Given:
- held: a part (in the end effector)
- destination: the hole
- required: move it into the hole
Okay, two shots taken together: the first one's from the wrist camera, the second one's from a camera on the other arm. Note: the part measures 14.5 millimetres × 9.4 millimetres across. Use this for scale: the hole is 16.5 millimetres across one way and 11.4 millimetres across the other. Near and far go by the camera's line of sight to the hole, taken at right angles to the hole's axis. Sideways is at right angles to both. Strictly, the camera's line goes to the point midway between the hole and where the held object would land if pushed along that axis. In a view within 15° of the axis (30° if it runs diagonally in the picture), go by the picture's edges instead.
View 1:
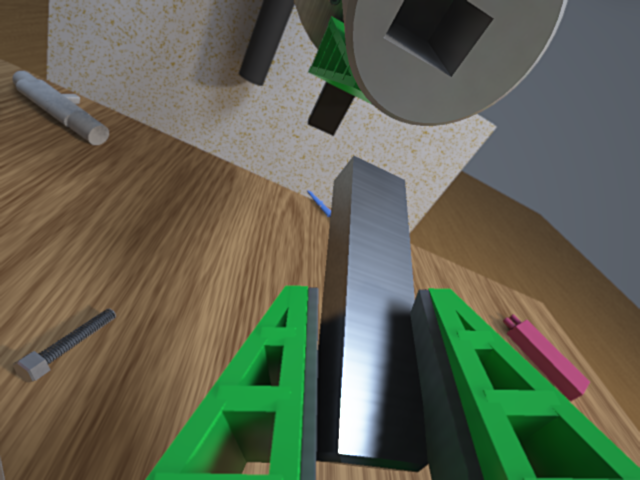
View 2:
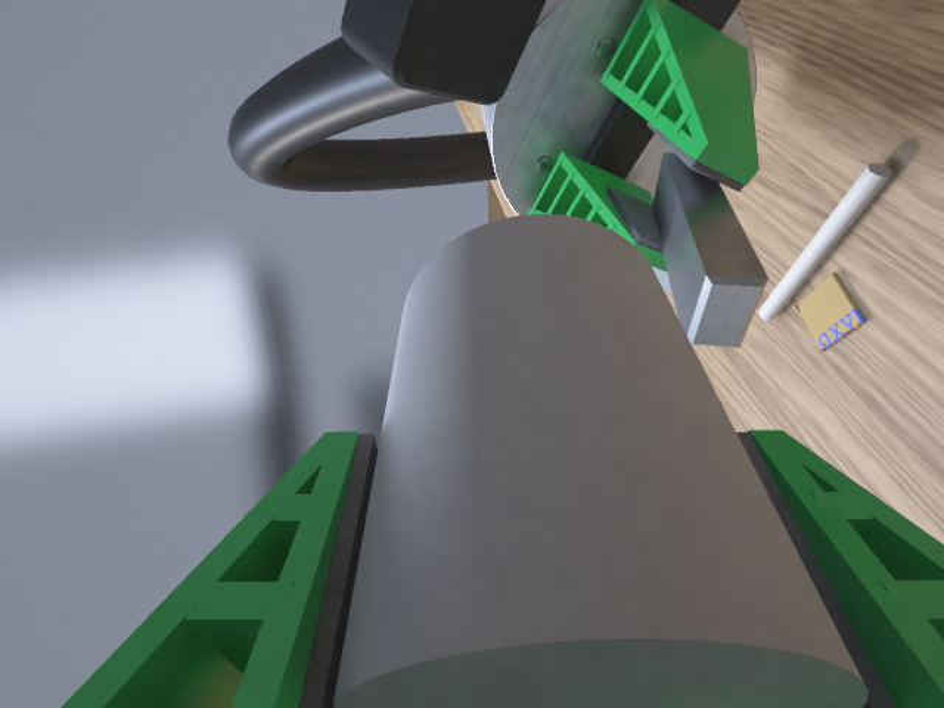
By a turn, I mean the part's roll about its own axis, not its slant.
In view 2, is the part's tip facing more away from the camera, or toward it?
toward

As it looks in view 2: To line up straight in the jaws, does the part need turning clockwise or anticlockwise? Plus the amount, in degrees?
25.8° clockwise
